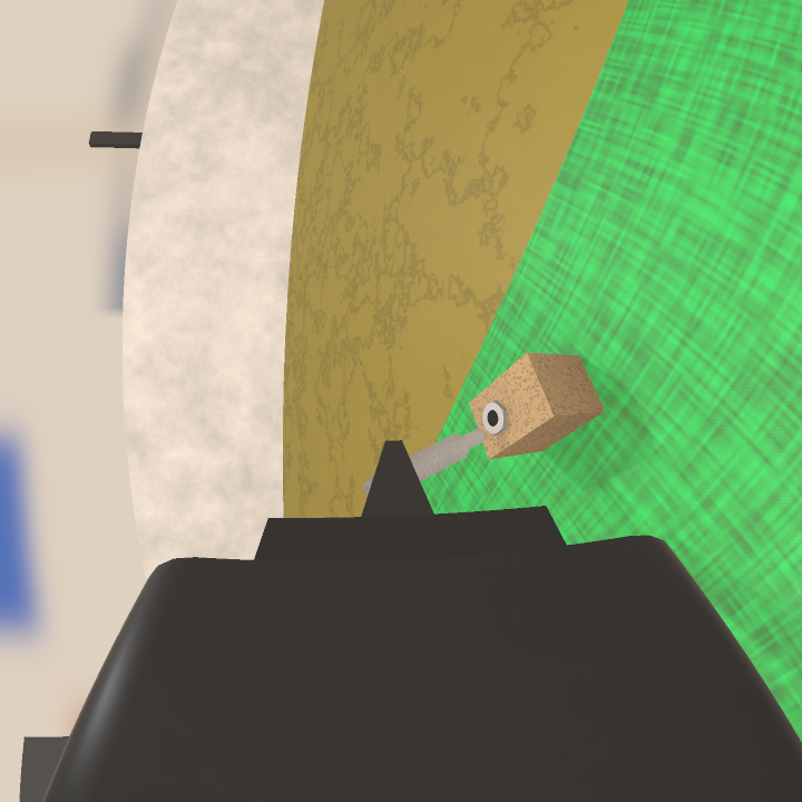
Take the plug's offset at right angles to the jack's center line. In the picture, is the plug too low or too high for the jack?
It's too low in the picture.

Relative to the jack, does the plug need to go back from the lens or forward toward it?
Forward toward the lens, 3 mm.

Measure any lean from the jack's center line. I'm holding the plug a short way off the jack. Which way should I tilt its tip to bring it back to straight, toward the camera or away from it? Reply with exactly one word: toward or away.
away

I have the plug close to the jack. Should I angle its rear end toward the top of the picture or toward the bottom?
Top

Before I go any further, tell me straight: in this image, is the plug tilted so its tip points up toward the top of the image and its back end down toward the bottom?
Yes
